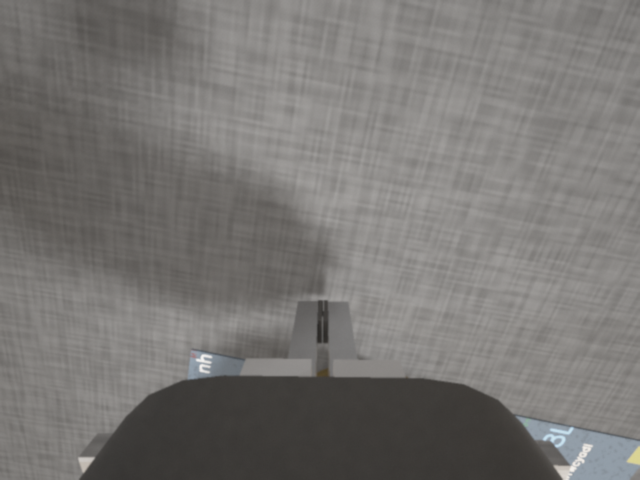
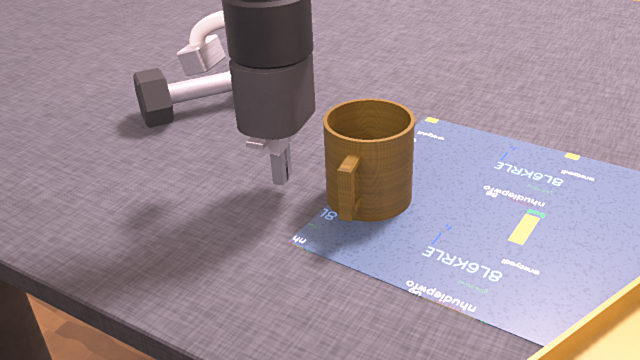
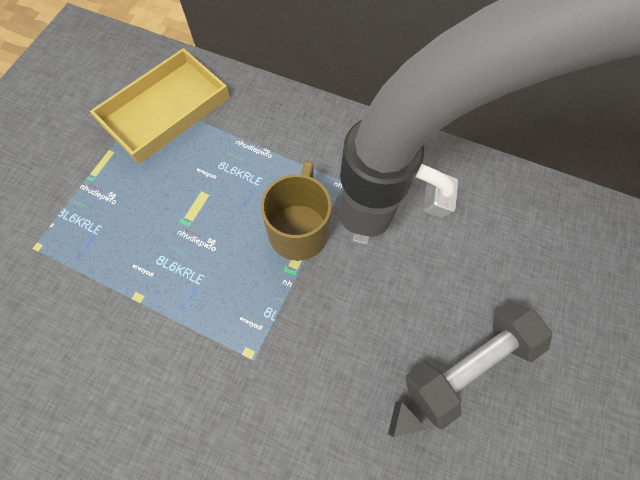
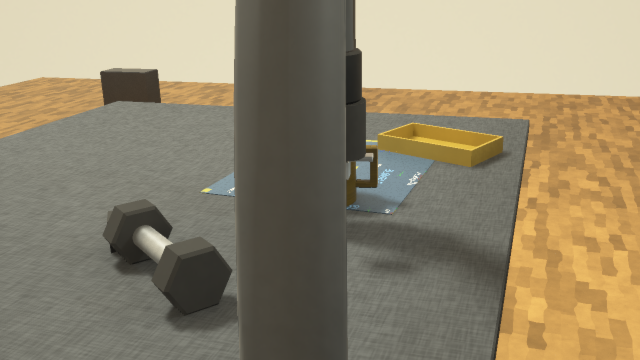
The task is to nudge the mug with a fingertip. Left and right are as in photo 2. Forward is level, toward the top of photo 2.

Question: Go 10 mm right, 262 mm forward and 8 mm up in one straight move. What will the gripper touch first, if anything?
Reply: The triangular plastic block
